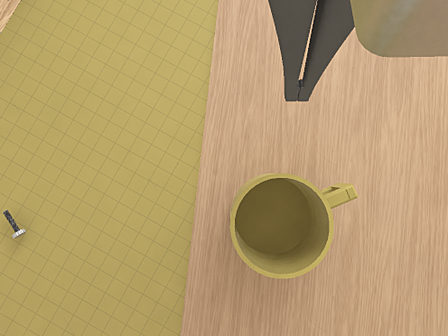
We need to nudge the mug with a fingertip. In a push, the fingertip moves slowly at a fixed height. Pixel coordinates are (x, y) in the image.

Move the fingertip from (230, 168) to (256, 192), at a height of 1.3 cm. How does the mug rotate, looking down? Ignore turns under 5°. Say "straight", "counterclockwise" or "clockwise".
straight
